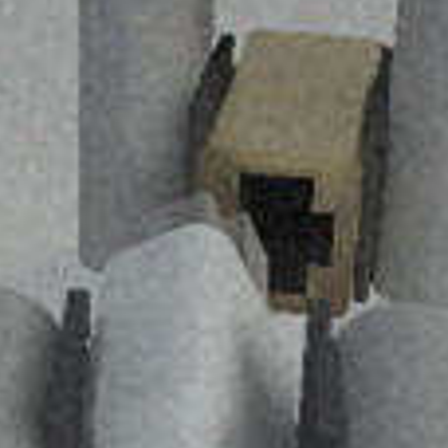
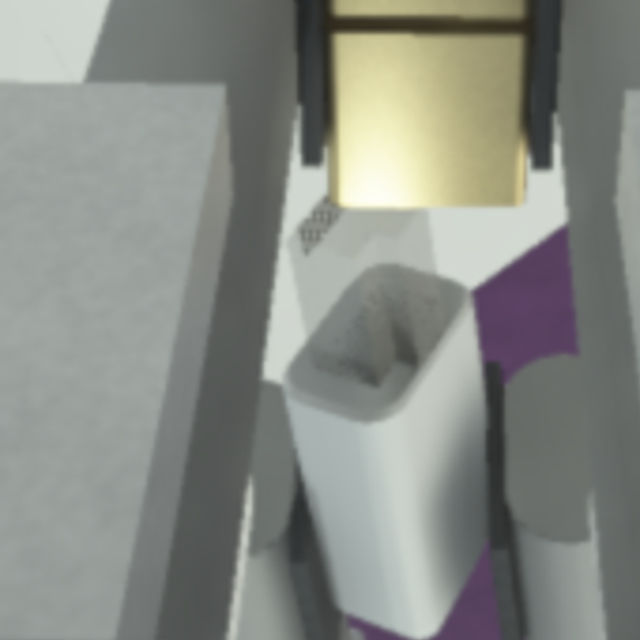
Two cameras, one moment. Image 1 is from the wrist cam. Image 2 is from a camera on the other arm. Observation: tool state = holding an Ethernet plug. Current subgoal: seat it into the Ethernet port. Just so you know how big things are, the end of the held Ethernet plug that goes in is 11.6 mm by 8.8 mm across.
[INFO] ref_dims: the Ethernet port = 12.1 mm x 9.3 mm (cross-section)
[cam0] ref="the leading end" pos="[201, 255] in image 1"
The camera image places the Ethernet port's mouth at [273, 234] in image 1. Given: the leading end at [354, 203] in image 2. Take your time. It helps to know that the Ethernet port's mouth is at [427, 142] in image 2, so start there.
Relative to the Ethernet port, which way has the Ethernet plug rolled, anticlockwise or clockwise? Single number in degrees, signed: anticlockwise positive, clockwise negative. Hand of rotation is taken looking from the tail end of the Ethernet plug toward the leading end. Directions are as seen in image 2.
27
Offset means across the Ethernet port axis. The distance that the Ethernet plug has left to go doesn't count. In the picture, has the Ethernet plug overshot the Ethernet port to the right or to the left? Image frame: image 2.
It has overshot to the left.
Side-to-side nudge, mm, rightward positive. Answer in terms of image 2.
6 mm
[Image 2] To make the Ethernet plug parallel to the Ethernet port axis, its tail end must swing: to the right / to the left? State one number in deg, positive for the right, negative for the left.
-7
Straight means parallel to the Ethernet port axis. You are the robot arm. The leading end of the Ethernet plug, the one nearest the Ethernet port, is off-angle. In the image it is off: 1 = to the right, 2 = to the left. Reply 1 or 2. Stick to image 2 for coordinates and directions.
2
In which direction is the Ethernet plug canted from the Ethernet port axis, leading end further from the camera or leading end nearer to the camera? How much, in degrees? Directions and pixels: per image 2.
0°
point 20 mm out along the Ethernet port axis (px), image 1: [248, 324]
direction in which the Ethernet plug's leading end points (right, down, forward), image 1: [0.01, -0.53, 0.85]
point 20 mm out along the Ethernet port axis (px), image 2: [425, 324]
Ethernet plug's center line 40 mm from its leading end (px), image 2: [411, 523]
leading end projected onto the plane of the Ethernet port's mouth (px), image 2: [353, 141]
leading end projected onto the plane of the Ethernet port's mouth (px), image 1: [211, 228]
